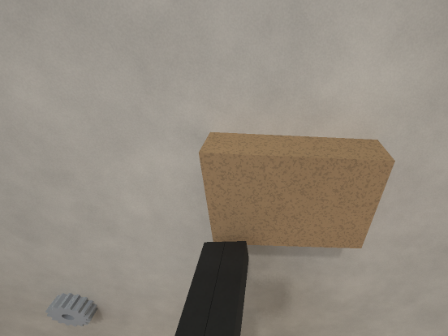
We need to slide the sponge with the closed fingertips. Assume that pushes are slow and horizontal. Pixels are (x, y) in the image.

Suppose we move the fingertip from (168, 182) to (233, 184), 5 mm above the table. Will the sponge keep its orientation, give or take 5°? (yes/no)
yes
